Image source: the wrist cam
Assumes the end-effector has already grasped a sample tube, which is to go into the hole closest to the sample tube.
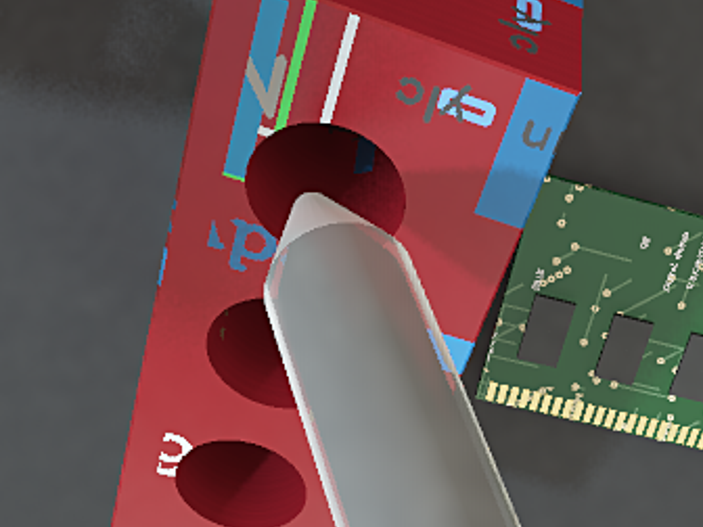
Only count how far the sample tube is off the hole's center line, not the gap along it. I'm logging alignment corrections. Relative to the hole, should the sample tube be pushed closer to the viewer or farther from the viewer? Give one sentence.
It should be pushed farther from the viewer.

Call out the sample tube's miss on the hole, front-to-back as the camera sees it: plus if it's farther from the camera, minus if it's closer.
-4.3 mm

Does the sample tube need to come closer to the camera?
No.

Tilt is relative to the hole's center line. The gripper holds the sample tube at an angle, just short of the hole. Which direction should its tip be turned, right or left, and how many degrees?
Right, 17 degrees

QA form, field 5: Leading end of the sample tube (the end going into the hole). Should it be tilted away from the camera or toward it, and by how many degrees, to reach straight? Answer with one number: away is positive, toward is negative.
-6°

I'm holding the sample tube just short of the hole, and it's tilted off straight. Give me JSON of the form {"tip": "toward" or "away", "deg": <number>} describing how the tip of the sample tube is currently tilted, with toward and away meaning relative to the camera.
{"tip": "away", "deg": 6}

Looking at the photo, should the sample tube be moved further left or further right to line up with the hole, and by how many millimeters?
Further right, 1.3 mm

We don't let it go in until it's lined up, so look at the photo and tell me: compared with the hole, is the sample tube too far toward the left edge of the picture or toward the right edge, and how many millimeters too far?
Toward the left edge, 1.3 mm
